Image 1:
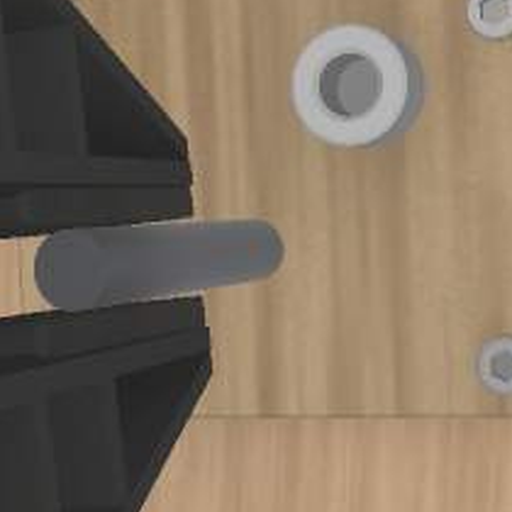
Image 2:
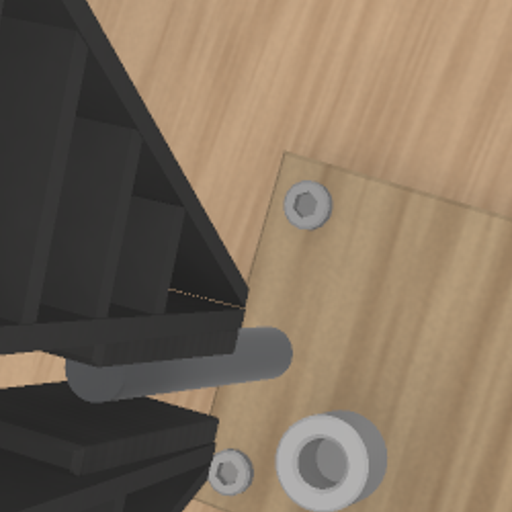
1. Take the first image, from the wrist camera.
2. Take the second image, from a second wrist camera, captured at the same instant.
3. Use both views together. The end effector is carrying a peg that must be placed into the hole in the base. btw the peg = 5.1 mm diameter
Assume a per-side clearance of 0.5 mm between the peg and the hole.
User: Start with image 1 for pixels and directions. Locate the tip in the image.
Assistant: (253, 250)
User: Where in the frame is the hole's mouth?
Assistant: (347, 84)
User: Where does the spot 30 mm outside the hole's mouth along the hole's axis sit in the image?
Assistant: (246, 62)
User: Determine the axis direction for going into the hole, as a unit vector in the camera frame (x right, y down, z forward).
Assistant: [0.33, -0.10, 0.94]
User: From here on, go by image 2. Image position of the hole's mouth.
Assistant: (320, 464)
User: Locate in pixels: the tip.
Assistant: (268, 352)
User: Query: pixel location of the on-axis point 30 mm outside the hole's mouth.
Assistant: (220, 496)
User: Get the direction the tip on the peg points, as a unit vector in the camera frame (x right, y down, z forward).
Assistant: [0.37, -0.10, 0.92]
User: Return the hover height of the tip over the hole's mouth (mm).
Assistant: 29.3
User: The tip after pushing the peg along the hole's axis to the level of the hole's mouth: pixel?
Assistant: (359, 344)
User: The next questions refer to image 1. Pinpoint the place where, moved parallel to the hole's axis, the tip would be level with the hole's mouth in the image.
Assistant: (349, 239)
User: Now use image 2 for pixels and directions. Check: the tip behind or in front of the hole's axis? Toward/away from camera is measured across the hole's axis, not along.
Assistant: In front
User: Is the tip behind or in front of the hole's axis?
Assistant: In front
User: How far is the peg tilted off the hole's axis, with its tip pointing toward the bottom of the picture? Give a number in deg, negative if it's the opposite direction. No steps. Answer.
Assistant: 0.0
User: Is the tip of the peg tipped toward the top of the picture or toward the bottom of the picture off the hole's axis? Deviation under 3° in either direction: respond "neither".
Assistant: neither
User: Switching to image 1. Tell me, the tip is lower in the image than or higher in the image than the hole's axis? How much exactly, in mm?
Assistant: 14.9 mm lower
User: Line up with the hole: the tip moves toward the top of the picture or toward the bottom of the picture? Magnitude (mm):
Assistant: 14.9 mm up
